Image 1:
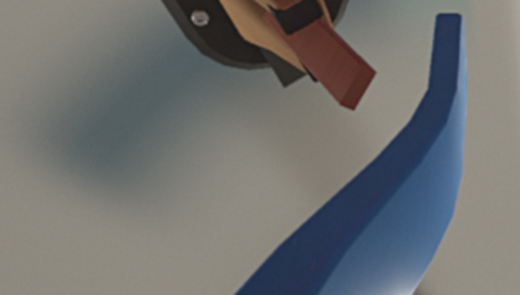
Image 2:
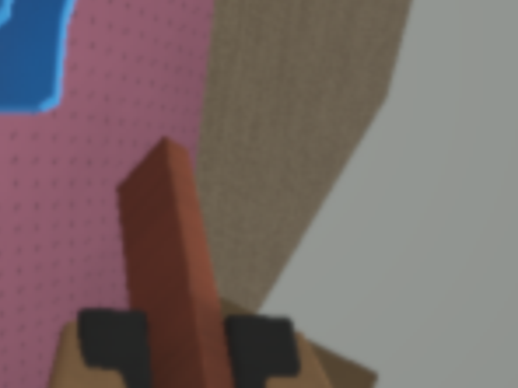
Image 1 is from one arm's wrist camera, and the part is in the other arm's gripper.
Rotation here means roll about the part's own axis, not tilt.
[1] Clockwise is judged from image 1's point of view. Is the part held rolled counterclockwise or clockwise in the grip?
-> counterclockwise

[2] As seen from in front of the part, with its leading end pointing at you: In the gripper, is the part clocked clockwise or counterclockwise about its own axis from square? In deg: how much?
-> 31.9° counterclockwise

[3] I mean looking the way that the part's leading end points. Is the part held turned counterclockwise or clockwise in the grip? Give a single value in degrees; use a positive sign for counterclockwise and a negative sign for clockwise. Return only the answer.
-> -31.9

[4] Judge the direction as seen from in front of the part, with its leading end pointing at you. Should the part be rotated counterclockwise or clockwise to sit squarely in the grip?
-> clockwise

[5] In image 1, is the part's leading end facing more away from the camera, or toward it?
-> toward
